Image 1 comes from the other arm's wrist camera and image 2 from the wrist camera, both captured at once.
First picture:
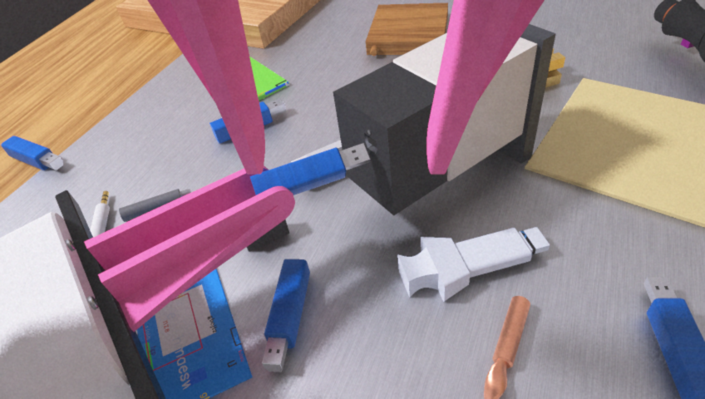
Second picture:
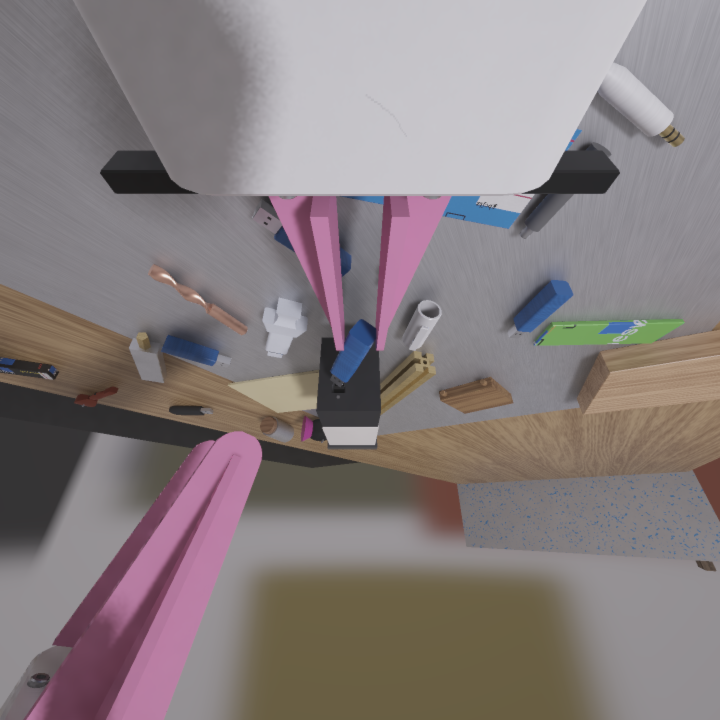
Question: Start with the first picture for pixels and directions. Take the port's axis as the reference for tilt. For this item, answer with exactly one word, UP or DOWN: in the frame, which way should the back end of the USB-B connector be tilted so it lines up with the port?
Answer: DOWN
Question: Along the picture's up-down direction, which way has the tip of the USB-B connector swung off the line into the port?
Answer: Downward
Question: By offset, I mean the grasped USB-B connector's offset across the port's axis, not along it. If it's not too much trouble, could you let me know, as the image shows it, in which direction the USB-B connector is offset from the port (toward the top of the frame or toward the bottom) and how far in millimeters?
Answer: Toward the bottom of the frame, 3 mm
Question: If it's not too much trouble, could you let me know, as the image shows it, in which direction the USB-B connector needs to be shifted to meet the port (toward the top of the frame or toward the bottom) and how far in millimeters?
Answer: Toward the top of the frame, 3 mm
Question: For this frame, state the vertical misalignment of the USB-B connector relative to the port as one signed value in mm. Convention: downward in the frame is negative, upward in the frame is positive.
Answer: -3 mm
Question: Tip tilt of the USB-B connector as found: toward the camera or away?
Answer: As found, the tip is tilted 15° toward the camera.
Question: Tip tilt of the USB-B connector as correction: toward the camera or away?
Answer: As correction, the tip should be tilted 15° away from the camera.
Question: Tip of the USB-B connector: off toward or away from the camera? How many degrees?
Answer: Toward, 15°
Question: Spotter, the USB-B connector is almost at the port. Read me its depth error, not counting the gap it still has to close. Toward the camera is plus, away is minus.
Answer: -2 mm
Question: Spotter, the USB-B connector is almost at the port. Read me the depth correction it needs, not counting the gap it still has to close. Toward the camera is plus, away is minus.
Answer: +2 mm
